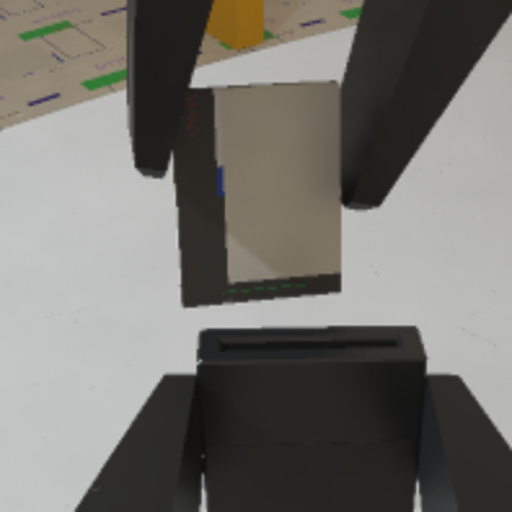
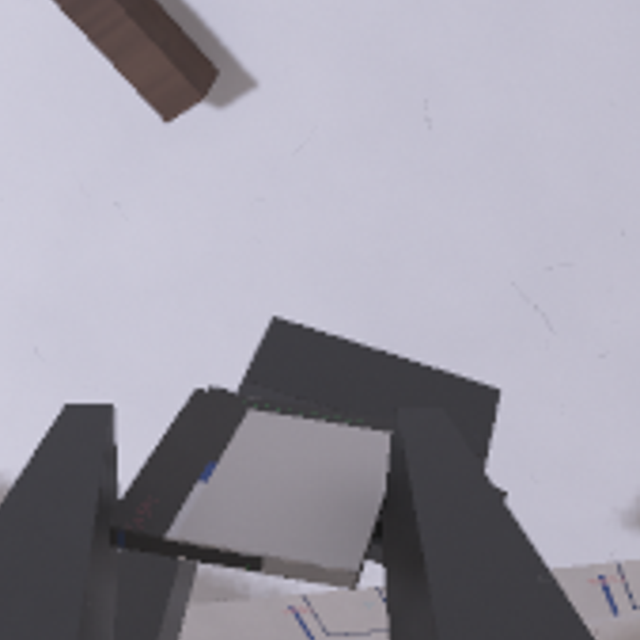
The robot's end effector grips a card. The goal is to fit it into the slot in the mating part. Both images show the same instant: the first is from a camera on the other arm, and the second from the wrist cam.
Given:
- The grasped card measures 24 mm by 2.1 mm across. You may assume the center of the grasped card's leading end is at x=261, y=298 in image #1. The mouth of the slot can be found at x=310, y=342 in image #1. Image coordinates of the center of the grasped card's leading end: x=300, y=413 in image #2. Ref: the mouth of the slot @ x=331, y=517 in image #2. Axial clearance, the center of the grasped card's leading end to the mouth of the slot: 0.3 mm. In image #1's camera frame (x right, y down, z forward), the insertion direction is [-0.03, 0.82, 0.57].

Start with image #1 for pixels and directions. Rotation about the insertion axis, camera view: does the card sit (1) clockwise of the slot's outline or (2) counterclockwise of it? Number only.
2
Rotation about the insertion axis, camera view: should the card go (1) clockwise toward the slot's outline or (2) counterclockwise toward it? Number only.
1
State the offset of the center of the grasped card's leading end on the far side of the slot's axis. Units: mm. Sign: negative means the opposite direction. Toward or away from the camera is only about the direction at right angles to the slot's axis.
+13
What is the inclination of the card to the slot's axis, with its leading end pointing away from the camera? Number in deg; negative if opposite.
-8
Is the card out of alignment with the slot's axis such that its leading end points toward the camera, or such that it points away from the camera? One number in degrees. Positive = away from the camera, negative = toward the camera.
-8
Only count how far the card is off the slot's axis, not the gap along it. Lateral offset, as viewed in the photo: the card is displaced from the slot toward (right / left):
Left
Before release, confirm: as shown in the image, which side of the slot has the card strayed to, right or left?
Left
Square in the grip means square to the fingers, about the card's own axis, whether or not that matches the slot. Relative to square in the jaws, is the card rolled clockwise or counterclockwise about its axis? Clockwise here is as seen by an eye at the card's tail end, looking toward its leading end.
clockwise
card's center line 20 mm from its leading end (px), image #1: x=257, y=167
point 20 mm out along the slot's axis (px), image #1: x=312, y=208
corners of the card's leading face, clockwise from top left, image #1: x=181, y=304, x=337, y=289, x=341, y=293, x=183, y=309
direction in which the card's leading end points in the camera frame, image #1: [0.01, 0.90, 0.44]
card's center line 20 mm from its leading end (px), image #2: x=258, y=497
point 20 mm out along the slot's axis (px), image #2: x=292, y=630
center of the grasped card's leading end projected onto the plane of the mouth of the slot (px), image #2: x=301, y=411
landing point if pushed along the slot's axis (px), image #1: x=262, y=300
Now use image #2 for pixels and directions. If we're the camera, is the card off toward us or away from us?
toward us
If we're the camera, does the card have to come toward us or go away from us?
away from us
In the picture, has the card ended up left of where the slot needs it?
Yes
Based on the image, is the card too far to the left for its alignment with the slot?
Yes
